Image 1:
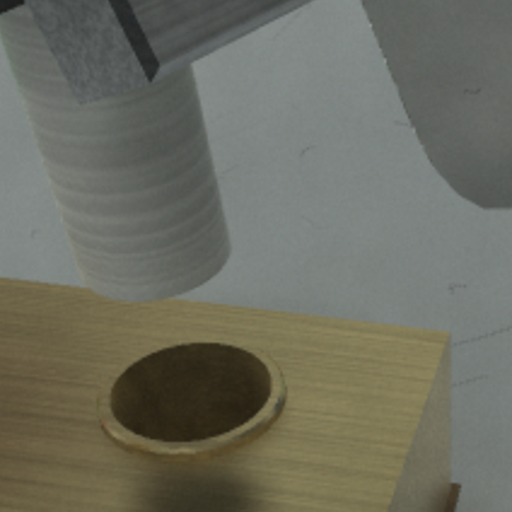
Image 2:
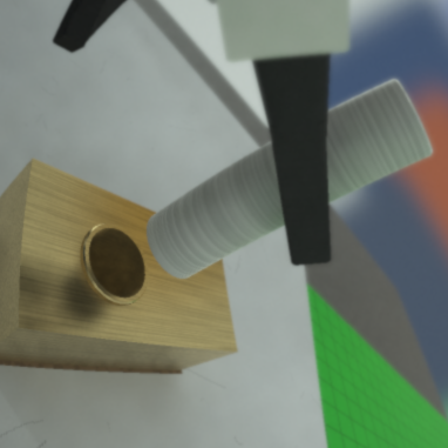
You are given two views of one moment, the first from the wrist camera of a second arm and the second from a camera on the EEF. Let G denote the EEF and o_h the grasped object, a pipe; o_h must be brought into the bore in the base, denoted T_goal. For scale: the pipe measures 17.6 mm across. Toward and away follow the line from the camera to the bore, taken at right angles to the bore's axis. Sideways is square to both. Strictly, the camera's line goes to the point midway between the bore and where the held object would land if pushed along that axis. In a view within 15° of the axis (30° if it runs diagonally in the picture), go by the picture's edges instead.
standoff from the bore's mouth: 18.3 mm
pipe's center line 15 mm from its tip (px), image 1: x=124, y=143
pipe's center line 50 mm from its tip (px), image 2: x=357, y=142
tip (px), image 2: x=172, y=245
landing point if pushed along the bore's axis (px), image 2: x=126, y=271
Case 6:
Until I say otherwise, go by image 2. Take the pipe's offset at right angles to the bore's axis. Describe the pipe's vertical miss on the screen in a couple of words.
Too far down
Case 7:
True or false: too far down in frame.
True
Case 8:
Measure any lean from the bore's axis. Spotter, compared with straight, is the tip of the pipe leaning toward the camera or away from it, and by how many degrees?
Toward the camera, 4°
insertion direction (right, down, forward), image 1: [-0.03, 0.78, 0.63]
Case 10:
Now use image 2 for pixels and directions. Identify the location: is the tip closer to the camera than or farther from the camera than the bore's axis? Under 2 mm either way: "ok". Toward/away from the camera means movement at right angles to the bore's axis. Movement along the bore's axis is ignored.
ok
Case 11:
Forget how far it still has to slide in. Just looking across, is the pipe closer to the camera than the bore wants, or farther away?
farther away
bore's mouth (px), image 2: x=118, y=262
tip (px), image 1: x=155, y=254
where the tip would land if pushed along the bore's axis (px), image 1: x=177, y=376
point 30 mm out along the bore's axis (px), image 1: x=154, y=176
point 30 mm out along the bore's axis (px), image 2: x=199, y=214
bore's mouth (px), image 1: x=191, y=389
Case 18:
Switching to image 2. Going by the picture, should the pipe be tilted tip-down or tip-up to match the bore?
tip-up
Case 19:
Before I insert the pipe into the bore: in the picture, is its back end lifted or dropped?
Lifted
